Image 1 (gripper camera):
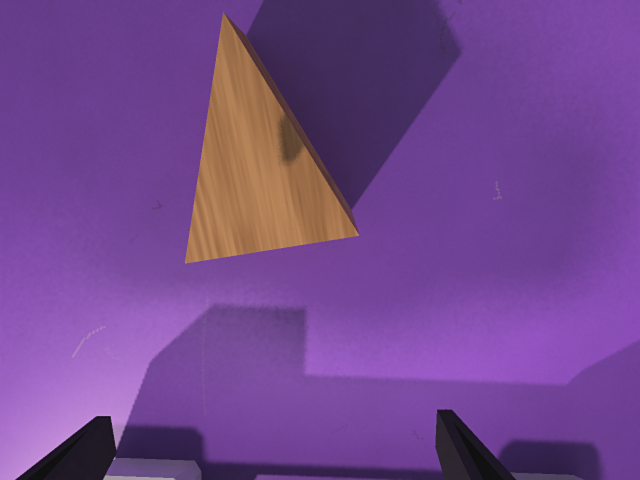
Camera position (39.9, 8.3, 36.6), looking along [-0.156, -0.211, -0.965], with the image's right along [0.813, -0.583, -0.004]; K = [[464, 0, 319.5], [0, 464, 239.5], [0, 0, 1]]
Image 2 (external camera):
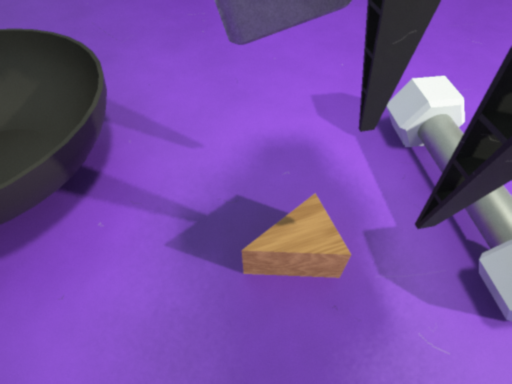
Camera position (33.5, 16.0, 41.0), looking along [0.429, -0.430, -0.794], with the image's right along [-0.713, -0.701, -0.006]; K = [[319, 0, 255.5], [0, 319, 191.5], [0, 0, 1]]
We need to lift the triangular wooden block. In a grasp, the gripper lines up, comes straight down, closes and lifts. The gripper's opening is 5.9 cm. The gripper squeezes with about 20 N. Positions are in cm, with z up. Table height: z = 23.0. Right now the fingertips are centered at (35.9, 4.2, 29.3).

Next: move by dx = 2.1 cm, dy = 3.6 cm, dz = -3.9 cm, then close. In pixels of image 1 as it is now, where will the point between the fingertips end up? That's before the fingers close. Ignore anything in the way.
(267, 175)

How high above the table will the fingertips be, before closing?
2.5 cm

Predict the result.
It's held firmly, and lifts cleanly.
